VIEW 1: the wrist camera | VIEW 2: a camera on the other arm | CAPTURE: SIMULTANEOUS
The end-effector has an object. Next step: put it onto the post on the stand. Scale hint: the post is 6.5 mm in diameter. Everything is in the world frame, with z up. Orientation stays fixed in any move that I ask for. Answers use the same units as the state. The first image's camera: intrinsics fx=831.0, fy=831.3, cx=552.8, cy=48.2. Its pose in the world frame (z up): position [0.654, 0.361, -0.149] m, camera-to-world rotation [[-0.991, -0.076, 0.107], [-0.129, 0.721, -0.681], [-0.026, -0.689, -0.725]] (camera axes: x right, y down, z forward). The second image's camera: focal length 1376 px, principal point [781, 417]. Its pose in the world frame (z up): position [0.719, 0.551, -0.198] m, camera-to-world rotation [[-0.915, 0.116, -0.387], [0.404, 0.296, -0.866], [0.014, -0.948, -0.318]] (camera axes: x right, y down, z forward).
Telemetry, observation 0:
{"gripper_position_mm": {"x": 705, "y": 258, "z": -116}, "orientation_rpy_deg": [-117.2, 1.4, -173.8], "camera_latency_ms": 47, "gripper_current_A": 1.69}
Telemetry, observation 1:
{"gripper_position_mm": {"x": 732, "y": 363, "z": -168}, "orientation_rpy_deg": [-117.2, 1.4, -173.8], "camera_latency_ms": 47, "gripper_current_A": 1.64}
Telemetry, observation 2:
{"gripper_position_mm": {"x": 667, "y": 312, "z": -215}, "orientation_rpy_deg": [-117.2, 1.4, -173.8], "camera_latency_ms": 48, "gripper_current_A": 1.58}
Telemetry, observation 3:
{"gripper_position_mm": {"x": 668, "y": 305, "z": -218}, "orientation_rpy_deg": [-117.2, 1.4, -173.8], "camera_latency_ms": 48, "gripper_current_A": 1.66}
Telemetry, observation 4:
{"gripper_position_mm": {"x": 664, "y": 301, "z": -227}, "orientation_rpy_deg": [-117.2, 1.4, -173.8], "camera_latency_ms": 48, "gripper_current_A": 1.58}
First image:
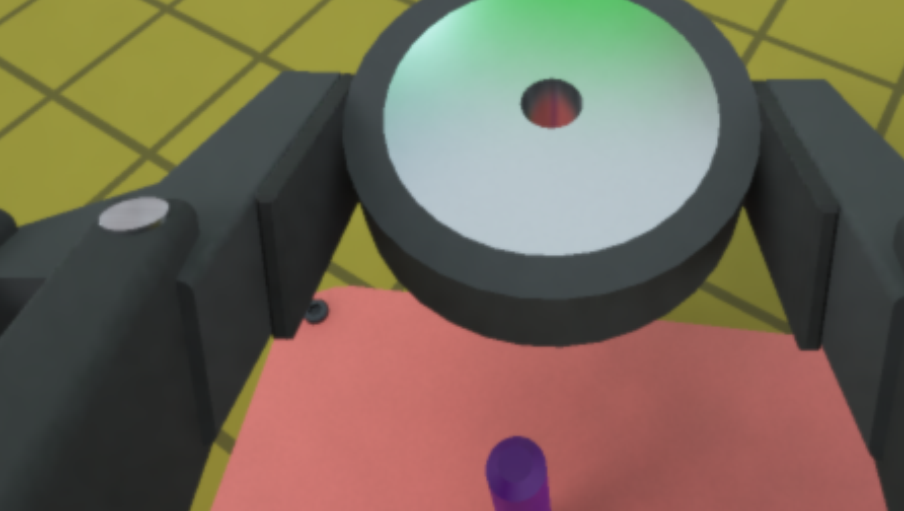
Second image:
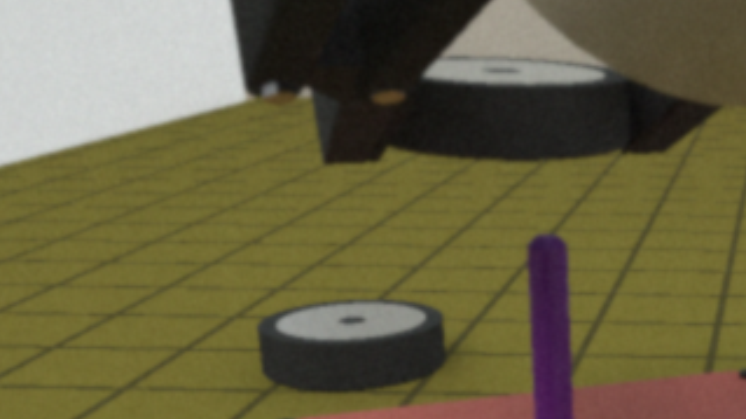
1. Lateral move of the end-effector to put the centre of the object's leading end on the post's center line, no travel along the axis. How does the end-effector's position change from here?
{"x": 0, "y": 30, "z": 0}

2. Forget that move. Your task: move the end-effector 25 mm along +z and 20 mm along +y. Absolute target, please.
{"x": 664, "y": 321, "z": -202}
